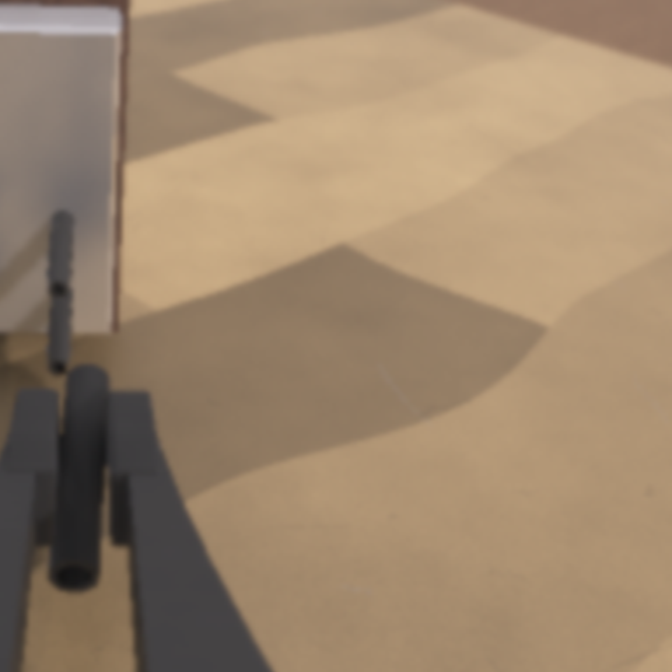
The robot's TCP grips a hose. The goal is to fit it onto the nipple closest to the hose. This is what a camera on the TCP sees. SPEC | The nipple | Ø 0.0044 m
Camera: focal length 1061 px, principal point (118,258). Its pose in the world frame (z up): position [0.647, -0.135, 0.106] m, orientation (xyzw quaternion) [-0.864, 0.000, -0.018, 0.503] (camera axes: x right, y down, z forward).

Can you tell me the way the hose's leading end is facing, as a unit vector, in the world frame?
[0.04, 0.99, 0.12]
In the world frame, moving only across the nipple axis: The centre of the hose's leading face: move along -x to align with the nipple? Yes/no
yes
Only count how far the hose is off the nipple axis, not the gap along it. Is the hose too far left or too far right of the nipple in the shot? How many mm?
Right, 4.9 mm
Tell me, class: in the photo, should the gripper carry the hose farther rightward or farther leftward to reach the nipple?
It should carry it farther leftward.
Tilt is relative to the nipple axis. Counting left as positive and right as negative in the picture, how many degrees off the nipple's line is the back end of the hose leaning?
2°
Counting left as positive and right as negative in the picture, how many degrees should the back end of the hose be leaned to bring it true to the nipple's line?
-2°
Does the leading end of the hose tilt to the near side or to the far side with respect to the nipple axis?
near side
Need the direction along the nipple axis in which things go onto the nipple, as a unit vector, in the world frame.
[0.00, 1.00, 0.00]
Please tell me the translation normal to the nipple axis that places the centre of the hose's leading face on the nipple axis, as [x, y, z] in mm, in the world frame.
[-4.9, 0.0, 0.4]
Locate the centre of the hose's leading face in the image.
(87,378)
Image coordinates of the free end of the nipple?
(58,368)
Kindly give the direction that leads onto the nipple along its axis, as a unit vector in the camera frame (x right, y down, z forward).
[-0.02, -0.49, 0.87]
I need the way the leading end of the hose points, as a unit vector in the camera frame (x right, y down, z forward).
[0.03, -0.60, 0.80]
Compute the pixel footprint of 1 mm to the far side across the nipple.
5.0
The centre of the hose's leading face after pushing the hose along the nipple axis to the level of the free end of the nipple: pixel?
(88,370)
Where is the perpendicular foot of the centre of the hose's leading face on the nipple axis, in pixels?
(57,376)
